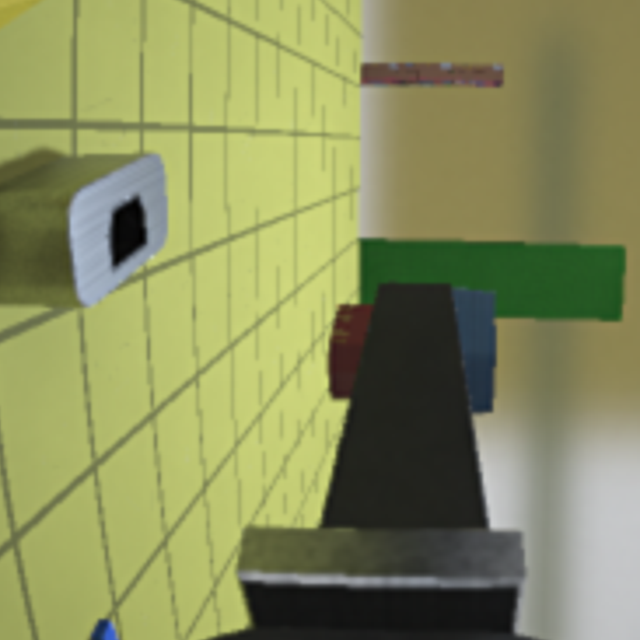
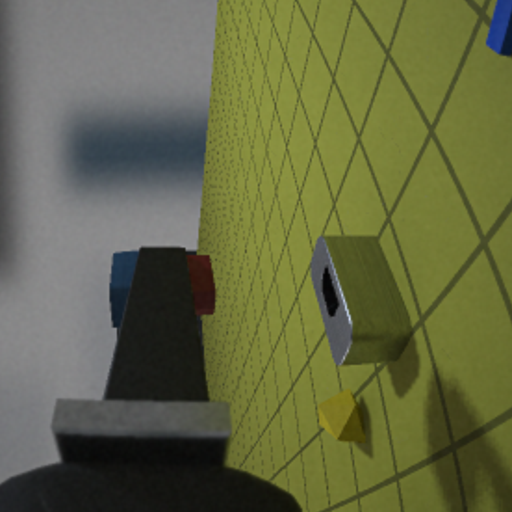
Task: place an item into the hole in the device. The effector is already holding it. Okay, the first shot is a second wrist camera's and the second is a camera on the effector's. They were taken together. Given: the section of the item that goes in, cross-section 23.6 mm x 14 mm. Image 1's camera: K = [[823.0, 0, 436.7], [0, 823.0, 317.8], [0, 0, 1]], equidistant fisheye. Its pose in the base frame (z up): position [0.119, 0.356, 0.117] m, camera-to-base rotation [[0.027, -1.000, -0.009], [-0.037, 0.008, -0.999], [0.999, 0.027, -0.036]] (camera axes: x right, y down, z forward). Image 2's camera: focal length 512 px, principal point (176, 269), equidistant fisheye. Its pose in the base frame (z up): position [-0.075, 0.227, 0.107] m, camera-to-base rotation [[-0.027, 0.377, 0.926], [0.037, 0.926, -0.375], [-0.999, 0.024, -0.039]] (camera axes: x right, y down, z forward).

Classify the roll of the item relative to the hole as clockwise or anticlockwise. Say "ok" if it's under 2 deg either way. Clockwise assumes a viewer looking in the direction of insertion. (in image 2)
Anticlockwise
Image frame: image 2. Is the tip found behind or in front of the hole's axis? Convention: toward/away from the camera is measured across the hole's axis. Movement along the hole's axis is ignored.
In front
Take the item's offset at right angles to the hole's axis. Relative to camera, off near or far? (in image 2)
Near
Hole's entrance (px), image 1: (128, 229)
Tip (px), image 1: (335, 346)
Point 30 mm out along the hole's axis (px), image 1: (236, 229)
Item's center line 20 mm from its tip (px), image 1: (418, 349)
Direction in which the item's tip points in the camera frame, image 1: [-1.00, -0.03, 0.04]
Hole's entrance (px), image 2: (329, 293)
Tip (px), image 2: (212, 286)
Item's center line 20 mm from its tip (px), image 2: (159, 288)
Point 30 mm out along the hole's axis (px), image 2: (265, 295)
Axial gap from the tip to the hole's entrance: 57.2 mm
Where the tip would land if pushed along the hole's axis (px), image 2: (351, 282)
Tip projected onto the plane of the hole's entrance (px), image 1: (116, 338)
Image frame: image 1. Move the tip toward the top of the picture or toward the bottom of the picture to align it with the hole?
Up
